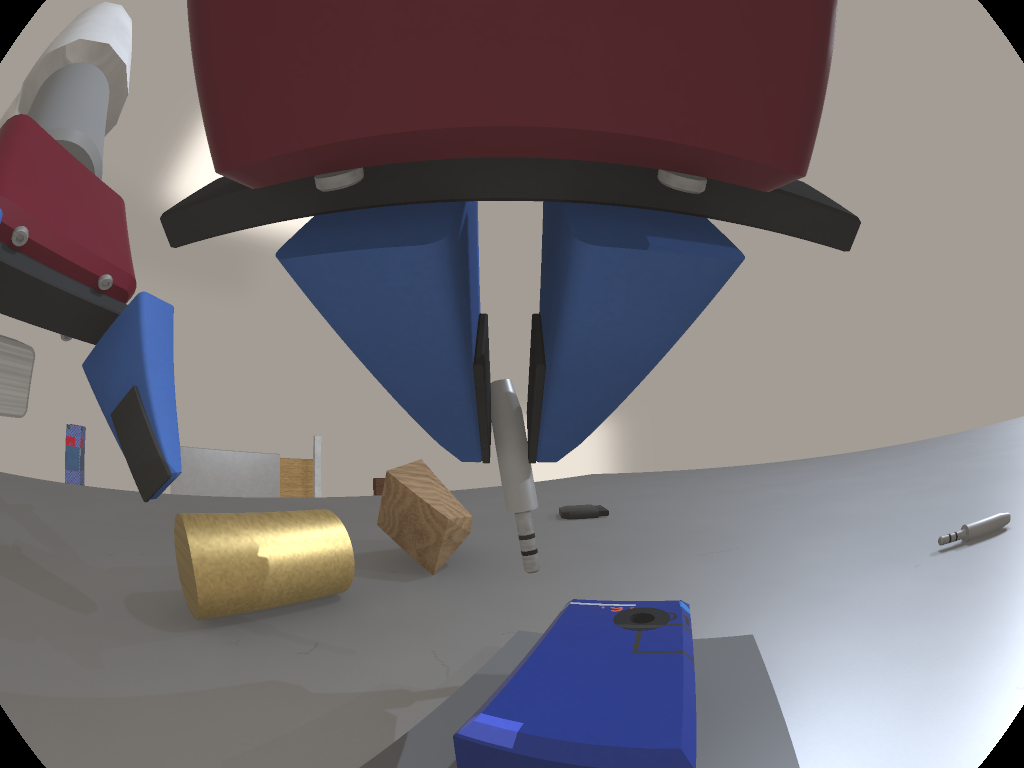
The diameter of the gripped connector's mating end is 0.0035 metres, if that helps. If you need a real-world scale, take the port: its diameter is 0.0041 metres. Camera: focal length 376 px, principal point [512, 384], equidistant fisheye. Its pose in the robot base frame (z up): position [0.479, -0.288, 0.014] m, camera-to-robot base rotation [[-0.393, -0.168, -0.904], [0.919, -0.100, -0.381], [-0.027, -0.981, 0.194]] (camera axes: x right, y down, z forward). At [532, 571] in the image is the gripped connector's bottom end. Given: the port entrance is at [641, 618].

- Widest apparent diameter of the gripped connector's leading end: 11 px
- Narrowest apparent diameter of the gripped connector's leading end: 3 px
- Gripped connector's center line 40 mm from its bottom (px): [502, 389]
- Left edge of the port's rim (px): [629, 619]
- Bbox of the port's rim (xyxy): [629, 613, 654, 623]
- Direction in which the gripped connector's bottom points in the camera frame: [0.16, 0.97, -0.19]
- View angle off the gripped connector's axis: 73°
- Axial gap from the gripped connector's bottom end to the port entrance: 2.0 mm
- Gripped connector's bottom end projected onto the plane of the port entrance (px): [532, 579]
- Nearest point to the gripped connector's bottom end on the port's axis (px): [642, 607]

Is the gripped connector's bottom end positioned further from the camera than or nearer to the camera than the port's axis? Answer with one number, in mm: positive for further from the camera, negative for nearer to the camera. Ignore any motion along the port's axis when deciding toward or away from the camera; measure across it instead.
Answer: +22.0

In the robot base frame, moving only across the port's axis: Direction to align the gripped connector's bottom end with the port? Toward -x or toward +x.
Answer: +x

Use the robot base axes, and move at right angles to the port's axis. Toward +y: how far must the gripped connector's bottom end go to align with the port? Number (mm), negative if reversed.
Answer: +24.4

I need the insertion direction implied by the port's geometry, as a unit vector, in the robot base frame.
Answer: [0.00, 0.00, -1.00]

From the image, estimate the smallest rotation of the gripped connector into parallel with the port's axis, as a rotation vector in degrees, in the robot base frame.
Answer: [-7, -3, 0]

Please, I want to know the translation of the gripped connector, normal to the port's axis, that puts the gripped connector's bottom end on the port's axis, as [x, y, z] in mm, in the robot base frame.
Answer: [16.8, 24.4, 0.0]

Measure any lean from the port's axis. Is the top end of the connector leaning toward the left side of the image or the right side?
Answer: Left side

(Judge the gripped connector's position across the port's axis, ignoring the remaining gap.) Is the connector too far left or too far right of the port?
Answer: left
